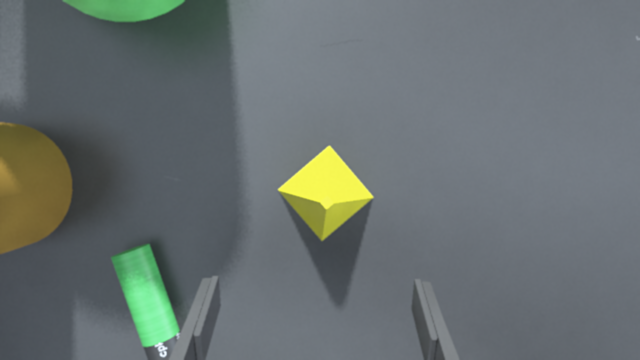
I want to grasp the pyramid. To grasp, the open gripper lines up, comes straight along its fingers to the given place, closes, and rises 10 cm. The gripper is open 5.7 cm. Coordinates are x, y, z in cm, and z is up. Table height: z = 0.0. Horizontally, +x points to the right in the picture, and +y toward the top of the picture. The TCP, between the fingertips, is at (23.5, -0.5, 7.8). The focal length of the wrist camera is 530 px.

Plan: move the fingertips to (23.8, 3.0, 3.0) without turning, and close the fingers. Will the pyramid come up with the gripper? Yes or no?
No

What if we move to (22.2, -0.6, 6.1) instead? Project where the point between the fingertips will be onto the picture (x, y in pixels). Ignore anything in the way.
(277, 282)

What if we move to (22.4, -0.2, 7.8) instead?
(277, 284)

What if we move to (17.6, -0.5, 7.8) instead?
(116, 292)
